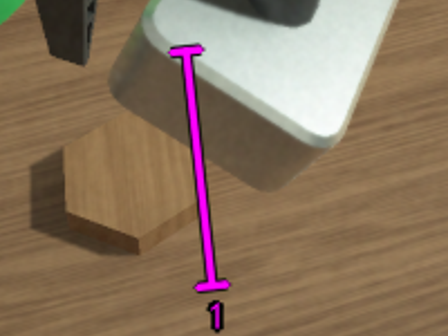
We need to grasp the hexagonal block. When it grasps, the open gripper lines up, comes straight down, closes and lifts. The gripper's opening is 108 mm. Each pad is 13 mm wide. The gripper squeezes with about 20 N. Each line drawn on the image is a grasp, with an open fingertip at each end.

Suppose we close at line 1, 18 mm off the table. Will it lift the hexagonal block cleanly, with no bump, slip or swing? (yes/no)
no
